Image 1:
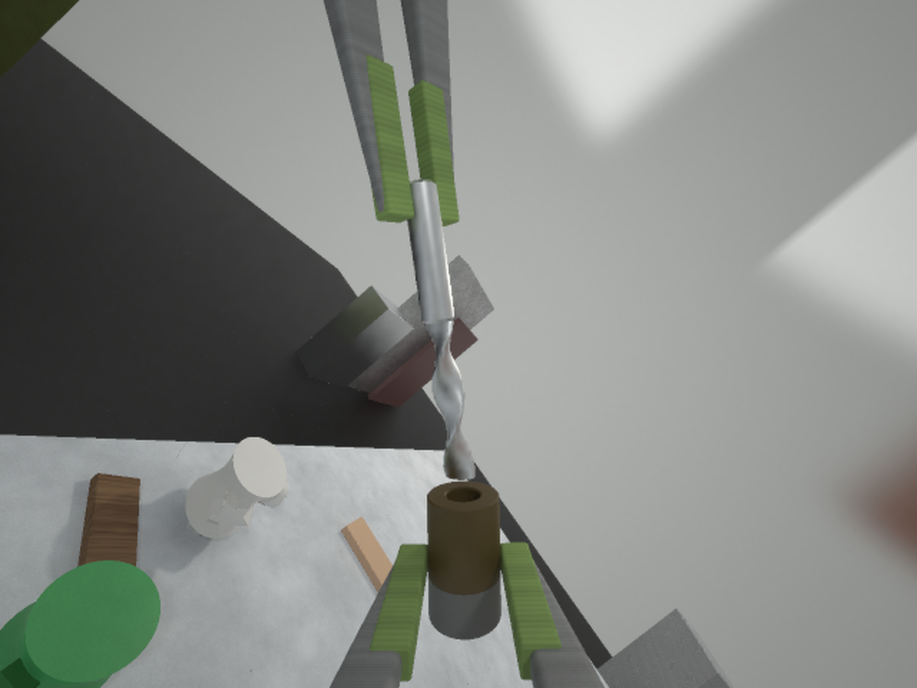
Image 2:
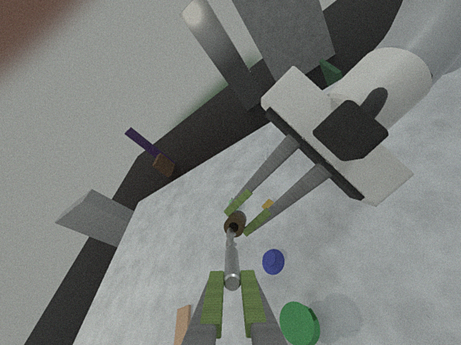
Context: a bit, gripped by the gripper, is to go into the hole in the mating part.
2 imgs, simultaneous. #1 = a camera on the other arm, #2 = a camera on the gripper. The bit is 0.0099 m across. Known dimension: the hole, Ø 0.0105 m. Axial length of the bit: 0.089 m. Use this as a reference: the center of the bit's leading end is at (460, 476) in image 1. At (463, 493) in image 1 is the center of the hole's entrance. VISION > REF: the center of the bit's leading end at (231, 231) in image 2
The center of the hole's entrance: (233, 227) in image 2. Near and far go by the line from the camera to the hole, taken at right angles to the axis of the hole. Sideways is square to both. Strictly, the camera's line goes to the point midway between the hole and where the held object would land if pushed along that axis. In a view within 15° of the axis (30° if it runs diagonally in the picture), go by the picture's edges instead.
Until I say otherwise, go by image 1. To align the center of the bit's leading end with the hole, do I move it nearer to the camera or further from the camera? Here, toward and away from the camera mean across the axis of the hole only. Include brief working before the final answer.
Image 1: leading end at (460, 476), hole at (463, 493)
Image 2: leading end at (231, 231), hole at (233, 227)
Let g be the gap along the axis, d the offset away from image 1's camera, and s the offset to the right in image 1
s ≈ -0.8 mm
In image 1 it looks 5.1 mm out along the axis: 0.93 g + 0.38 d = 5.1
In image 2 it looks 5.0 mm out along the axis: 0.32 g + 0.89 d - 0.33 s = 5.0
Solving: g = 3.9 mm, d = 3.9 mm
Answer: Nearer
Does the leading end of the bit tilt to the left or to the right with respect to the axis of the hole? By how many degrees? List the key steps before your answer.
Leading end at (460, 476)
50 mm back along its center line: (438, 318)
If it were straight, that would be at (457, 317)
The difference has a component of 19.1 px to the left
At about 3.26 px/mm, that's 19.1 / 3.26 = 5.9 mm
Its back end leans asin(5.9 / 50) = 7° that way, so its leading end points to the right
Answer: Right, 7°
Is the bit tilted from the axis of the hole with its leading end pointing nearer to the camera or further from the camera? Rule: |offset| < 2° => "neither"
Further
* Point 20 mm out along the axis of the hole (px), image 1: (462, 428)
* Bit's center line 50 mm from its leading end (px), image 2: (231, 252)
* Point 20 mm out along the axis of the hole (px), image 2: (230, 233)
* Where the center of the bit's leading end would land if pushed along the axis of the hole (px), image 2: (231, 230)
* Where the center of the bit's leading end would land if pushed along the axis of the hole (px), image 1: (460, 488)
